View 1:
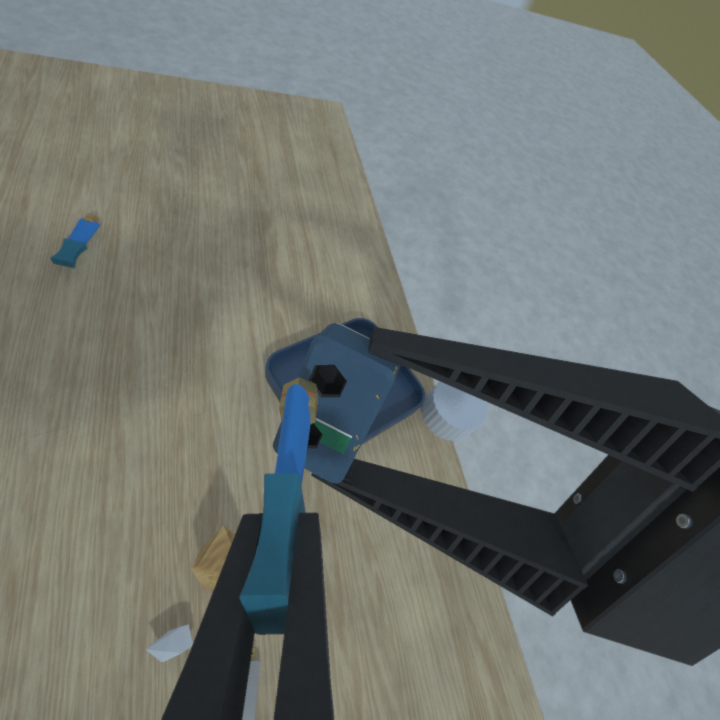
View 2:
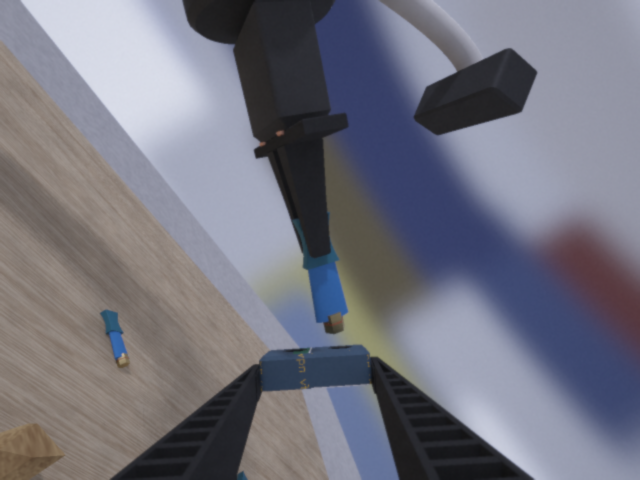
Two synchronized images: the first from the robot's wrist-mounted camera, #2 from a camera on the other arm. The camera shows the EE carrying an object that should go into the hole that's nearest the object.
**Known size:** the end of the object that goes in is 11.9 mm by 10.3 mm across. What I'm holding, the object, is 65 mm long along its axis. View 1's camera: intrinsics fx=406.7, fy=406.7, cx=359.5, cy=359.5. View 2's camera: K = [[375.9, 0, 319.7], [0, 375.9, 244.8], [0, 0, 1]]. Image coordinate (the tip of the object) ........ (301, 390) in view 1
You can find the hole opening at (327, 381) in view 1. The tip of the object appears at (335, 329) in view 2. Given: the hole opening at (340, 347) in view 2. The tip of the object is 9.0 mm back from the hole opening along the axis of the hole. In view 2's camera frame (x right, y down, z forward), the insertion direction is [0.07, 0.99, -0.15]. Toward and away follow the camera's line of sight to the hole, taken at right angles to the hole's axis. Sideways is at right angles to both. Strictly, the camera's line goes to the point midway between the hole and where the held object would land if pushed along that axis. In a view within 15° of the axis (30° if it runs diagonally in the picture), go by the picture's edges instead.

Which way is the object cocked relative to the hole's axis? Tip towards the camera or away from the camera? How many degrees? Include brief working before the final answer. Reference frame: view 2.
If it were straight, the object would be seen about 86° from end-on
It's seen about 66° from end-on
Its tail end leans 86 - 66 = 20° towards the camera, so its tip points away from the camera
So: Away, 20 degrees
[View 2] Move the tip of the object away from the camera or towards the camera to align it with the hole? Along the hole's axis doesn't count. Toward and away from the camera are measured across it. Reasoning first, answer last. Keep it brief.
View 2: tip at (335, 329), hole at (340, 347)
View 1: tip at (301, 390), hole at (327, 381)
Let g be the gap along the axis, d the offset away from view 2's camera, and s the offset to the right in view 2
s ≈ -2.2 mm
In view 2 it looks 9.5 mm out along the axis: 0.99 g + 0.11 d = 9.5
In view 1 it looks -4.8 mm across the axis (right is positive): -0.98 d - 0.19 s = -4.8
Solving: g = 9.0 mm, d = 5.3 mm
So: Towards
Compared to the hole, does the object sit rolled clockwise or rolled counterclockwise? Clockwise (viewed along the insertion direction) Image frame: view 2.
Counterclockwise
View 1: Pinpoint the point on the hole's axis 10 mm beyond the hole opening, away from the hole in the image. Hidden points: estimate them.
(317, 394)
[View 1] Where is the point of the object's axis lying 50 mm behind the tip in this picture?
(279, 543)
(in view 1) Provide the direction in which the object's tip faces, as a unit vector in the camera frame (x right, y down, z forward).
[-0.02, -0.62, 0.79]
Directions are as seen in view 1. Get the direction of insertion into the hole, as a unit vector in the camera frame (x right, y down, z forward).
[0.26, -0.38, 0.89]
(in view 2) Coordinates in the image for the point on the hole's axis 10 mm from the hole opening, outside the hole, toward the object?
(339, 328)
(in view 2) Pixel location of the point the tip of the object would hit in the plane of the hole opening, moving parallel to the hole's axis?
(336, 346)
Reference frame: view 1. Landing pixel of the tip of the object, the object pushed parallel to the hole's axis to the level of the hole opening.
(311, 379)
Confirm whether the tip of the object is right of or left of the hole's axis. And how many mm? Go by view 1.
Left, 4.7 mm
